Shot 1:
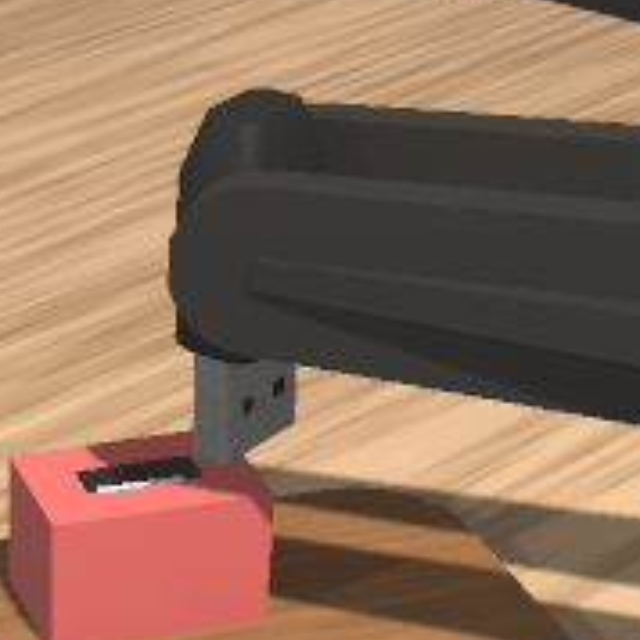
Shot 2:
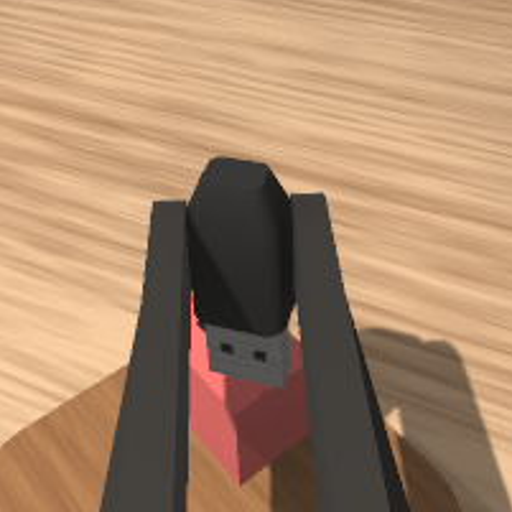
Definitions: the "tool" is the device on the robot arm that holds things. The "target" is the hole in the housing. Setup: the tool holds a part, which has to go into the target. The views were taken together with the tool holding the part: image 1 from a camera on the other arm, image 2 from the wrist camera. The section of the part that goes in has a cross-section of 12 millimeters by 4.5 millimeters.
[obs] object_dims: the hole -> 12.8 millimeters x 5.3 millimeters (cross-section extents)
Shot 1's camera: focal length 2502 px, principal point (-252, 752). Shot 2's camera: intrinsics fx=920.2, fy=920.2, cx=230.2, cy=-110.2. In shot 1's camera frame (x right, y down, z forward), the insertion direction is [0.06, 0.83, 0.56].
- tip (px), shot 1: (244, 439)
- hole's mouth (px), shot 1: (139, 474)
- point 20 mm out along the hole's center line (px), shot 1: (144, 298)
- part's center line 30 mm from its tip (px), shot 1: (252, 164)
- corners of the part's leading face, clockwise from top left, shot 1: (191, 455), (260, 412), (296, 424), (226, 467)
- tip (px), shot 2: (250, 369)
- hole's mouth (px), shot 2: (230, 338)
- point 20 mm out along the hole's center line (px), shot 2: (223, 241)
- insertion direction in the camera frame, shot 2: [0.05, 0.94, 0.35]
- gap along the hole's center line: 4.3 mm
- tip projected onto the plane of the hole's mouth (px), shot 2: (251, 390)
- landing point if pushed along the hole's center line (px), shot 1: (242, 475)

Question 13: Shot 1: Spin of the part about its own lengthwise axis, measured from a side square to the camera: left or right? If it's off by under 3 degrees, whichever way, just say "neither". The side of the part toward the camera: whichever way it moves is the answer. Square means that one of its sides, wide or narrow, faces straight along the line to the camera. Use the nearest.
left

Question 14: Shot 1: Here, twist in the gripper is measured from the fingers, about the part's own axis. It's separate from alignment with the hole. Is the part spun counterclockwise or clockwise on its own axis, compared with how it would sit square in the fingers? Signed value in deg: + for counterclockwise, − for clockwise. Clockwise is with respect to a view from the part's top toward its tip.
-20

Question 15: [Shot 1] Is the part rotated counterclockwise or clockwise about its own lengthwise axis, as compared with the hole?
counterclockwise

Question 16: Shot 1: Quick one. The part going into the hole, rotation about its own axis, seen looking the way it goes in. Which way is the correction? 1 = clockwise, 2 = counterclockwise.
1

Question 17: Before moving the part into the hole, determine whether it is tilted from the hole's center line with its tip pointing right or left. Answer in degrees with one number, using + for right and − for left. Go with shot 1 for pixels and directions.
1

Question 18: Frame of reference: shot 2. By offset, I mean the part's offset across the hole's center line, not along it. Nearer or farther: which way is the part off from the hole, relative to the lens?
Nearer

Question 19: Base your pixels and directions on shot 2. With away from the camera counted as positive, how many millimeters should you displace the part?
10.3 mm
